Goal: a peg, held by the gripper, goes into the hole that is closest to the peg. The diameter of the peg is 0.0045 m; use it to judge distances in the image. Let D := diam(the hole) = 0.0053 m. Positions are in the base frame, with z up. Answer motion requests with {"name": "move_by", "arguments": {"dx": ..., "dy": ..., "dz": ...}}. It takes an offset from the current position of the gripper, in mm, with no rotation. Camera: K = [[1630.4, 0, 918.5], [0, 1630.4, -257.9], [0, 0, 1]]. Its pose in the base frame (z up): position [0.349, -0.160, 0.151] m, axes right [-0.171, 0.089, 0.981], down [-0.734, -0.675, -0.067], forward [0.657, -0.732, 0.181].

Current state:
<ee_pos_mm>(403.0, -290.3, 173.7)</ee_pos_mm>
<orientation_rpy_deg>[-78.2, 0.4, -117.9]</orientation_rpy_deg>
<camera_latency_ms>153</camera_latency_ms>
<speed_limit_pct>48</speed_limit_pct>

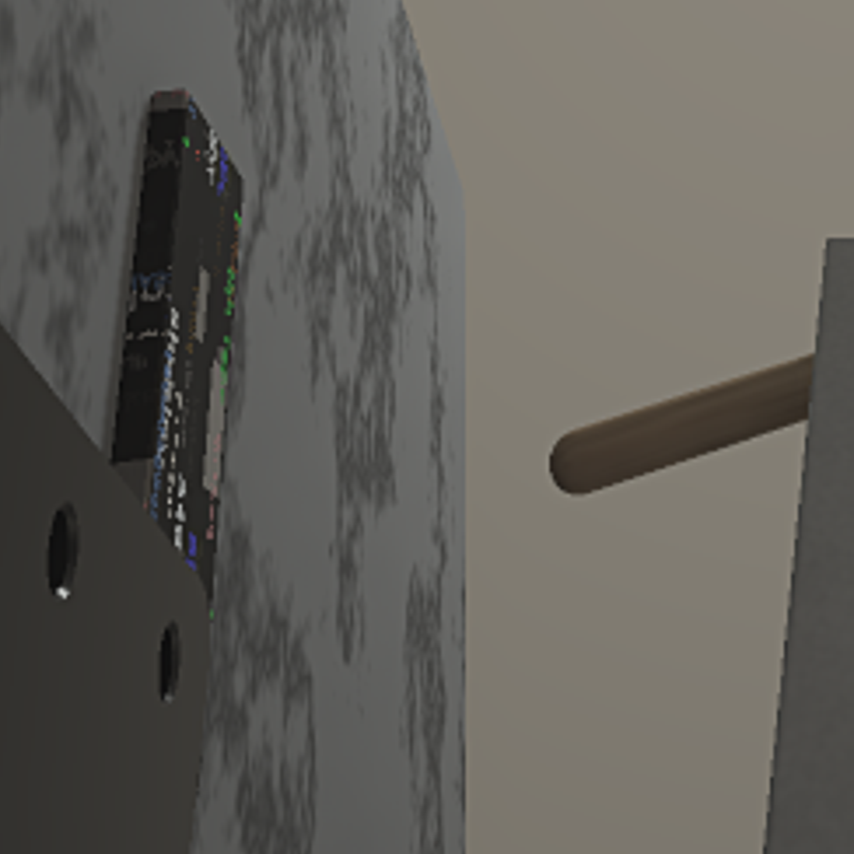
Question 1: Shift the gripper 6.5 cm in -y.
{"name": "move_by", "arguments": {"dx": 0.0, "dy": -65.0, "dz": 0.0}}
